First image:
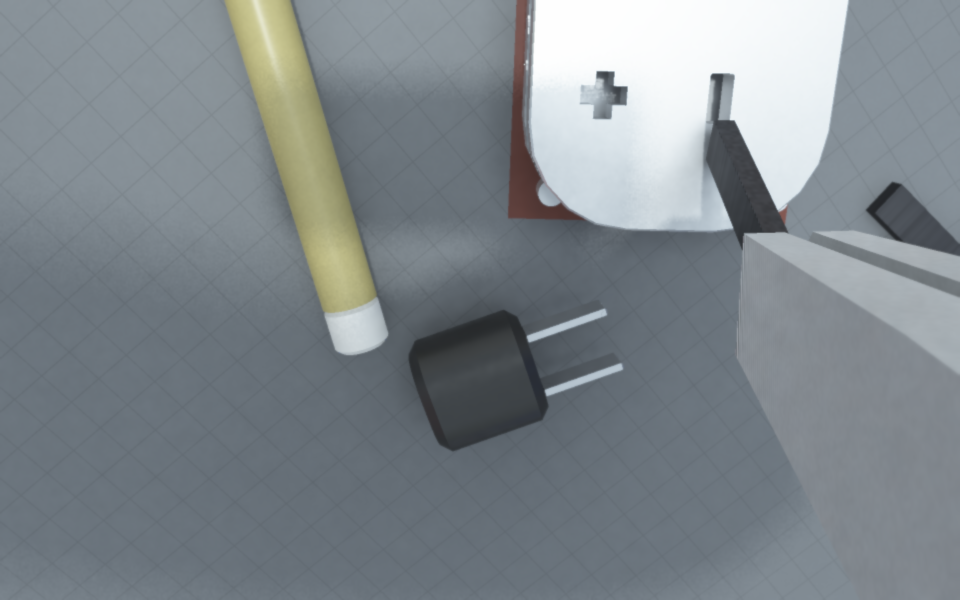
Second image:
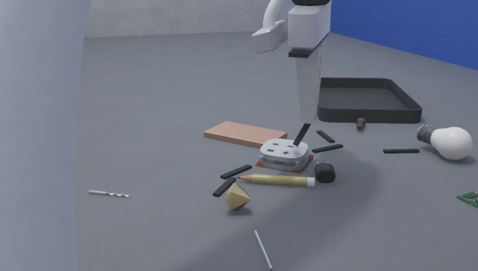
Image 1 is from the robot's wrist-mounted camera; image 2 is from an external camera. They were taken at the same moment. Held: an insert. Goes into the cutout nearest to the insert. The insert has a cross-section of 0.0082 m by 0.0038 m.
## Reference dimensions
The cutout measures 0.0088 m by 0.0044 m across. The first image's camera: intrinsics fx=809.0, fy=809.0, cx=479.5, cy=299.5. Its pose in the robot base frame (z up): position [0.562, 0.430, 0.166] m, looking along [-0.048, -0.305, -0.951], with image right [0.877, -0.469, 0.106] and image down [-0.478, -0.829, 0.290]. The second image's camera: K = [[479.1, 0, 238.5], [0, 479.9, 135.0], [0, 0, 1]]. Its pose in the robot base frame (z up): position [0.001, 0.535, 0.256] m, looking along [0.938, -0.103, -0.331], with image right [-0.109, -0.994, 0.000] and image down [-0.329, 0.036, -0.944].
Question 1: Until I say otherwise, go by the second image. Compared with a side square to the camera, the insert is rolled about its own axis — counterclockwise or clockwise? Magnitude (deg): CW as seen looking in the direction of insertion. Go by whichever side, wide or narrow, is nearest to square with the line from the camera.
Can't tell exactly from this view: probably between 27° clockwise and 50° counterclockwise. A closer look or another angle would help.
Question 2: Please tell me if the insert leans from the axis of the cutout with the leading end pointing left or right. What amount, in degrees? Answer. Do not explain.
left, 26°
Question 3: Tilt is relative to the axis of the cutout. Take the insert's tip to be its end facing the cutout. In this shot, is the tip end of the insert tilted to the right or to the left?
It's tilted to the left.
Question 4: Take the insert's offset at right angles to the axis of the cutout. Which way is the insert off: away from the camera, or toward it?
toward
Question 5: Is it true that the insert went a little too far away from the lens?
No
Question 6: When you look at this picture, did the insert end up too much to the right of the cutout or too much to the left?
right
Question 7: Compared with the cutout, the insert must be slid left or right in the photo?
Left
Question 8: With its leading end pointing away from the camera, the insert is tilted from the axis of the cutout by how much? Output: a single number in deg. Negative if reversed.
7
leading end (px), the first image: (720, 140)
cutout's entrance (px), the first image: (720, 98)
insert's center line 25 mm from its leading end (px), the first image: (758, 228)
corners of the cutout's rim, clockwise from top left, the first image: (710, 72), (735, 73), (729, 124), (705, 123)
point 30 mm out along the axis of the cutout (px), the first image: (782, 109)
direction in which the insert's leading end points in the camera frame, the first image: [-0.02, -0.69, 0.73]
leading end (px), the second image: (295, 144)
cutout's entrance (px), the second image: (290, 146)
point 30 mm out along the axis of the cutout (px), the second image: (290, 126)
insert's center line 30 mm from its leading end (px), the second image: (305, 128)
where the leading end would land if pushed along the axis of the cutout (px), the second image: (295, 147)
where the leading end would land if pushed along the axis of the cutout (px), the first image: (714, 138)
